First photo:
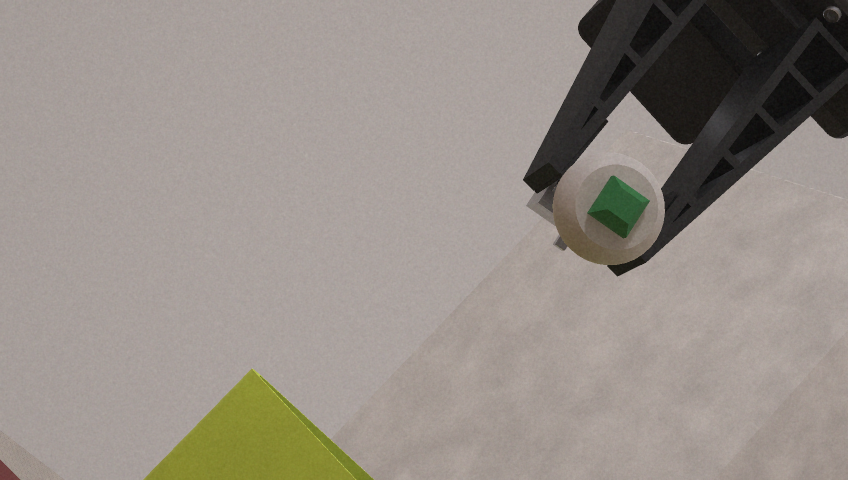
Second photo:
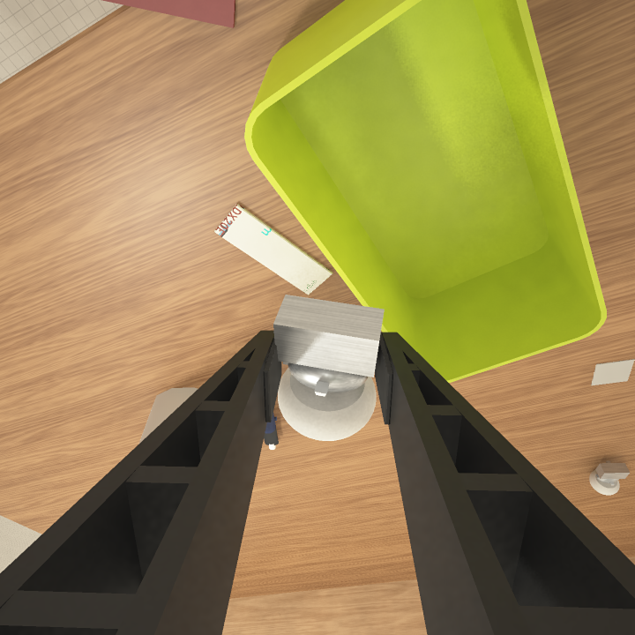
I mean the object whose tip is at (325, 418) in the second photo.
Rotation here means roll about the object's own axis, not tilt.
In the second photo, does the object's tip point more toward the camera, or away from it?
Away
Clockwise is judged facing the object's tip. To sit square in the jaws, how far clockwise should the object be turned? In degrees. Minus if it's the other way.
11
